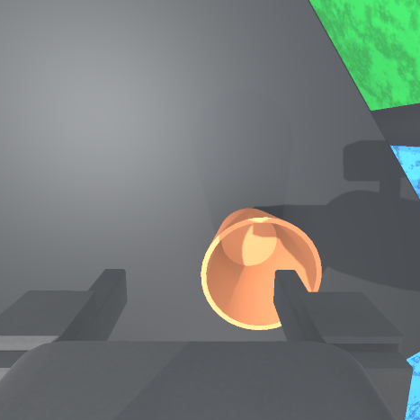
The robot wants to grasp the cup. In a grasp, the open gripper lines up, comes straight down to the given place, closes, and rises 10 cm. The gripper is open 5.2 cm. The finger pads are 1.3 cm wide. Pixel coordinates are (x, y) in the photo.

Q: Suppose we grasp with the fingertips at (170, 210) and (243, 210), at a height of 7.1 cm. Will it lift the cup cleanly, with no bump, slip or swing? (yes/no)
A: no
